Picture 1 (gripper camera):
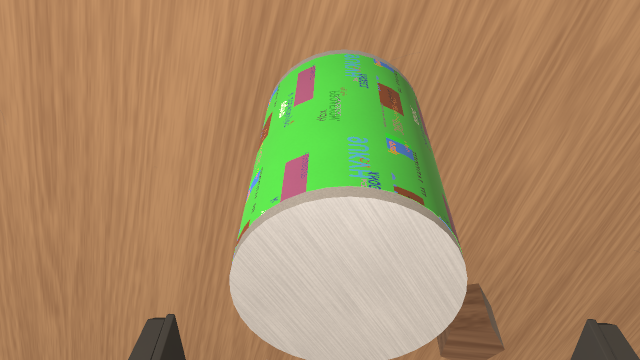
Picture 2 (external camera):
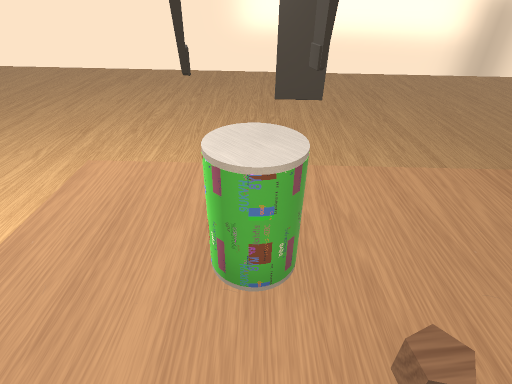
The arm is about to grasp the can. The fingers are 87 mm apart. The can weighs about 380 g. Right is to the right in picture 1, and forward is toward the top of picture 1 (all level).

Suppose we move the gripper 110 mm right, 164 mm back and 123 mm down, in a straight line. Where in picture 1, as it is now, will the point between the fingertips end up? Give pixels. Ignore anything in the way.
(534, 352)

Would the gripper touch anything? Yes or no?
Yes
